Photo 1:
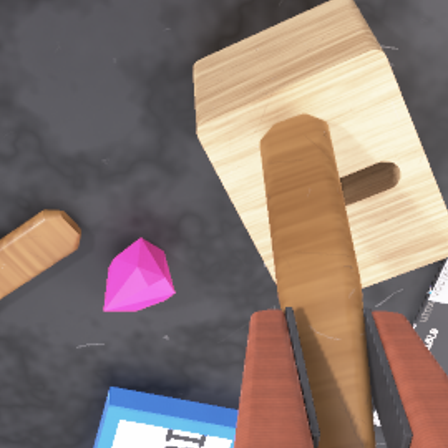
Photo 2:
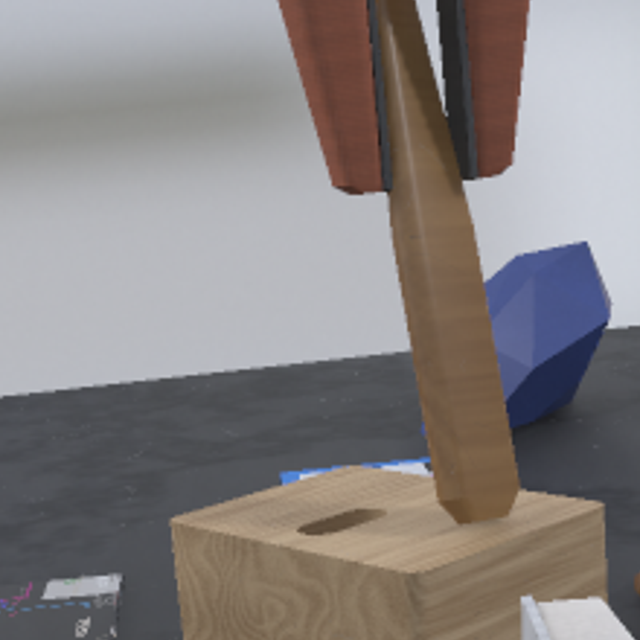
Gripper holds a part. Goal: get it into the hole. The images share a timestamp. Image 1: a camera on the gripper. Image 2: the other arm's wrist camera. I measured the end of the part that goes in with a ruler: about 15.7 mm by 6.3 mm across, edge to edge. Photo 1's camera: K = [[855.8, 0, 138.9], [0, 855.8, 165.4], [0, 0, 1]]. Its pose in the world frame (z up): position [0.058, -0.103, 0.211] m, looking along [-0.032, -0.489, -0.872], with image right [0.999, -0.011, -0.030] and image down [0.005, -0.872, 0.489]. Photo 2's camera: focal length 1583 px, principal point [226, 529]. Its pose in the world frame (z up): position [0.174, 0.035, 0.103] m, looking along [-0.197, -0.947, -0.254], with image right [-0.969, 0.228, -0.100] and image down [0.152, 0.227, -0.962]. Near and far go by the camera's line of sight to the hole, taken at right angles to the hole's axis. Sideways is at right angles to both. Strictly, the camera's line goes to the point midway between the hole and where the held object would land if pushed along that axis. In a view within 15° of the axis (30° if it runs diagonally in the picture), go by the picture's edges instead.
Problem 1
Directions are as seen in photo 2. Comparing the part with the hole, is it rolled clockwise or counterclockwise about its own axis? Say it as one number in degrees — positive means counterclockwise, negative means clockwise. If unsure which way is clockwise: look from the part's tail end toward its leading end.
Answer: 0
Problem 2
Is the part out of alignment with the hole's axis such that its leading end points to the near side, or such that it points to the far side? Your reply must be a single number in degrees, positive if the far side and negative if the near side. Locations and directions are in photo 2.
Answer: -15
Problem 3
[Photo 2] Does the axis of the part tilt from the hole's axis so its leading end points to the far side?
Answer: No
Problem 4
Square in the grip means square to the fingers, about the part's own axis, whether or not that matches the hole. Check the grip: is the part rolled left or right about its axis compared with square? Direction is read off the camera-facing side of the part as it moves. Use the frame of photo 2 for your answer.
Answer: Right
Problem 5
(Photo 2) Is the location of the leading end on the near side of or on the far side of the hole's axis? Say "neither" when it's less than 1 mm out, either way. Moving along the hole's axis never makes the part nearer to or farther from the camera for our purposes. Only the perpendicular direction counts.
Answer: Near side
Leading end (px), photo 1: [291, 124]
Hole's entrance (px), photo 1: [364, 183]
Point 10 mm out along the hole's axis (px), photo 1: [372, 206]
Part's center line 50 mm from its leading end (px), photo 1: [322, 309]
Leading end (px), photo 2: [483, 520]
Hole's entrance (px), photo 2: [342, 521]
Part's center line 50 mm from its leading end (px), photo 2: [428, 204]
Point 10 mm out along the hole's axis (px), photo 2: [337, 461]
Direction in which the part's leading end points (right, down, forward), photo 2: [0.17, 0.99, -0.02]
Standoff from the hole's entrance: 1.0 mm
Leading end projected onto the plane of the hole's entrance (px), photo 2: [484, 526]
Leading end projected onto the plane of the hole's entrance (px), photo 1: [291, 122]
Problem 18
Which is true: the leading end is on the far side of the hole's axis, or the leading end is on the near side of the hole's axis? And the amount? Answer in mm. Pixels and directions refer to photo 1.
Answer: Near side, 21.5 mm
